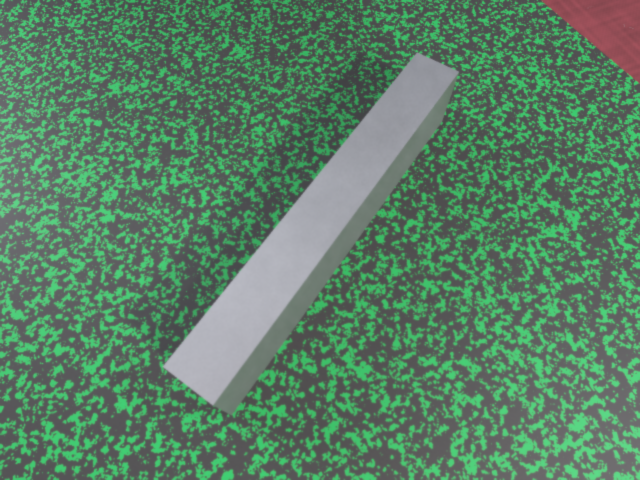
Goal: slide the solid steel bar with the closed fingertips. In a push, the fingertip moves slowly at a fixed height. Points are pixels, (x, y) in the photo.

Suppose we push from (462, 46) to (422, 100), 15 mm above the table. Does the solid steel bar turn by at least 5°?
No

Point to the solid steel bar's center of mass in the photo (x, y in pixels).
(332, 217)
